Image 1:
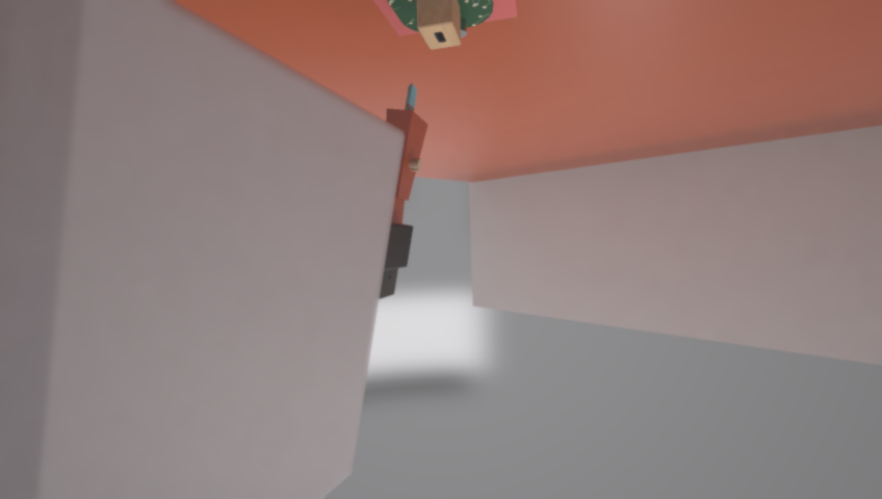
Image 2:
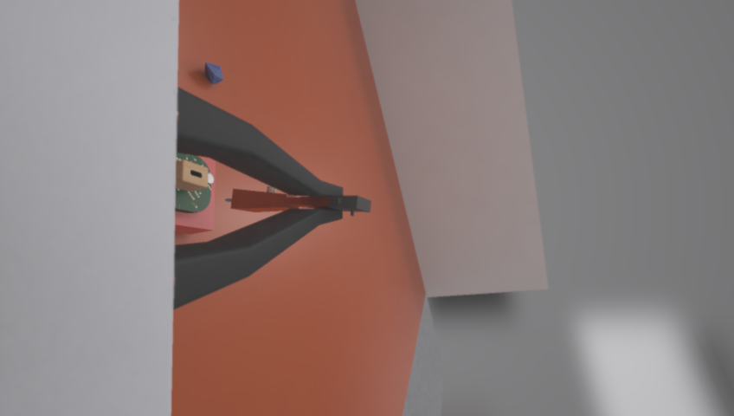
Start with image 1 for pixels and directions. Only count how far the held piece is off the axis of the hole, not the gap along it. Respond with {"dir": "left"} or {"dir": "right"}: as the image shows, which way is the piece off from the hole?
{"dir": "left"}
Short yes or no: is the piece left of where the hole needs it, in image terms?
Yes
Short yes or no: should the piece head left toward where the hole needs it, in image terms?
No
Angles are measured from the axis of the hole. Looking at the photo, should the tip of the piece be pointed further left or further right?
It should be pointed further left.
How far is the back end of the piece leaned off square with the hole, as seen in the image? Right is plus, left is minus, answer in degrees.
-11°
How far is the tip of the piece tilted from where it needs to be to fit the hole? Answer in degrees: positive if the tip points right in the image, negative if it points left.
+11°
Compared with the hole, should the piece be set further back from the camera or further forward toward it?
Further forward
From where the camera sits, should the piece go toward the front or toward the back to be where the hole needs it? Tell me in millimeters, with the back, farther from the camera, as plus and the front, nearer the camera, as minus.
-15.8 mm
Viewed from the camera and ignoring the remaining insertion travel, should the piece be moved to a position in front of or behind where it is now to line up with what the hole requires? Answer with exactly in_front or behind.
in_front
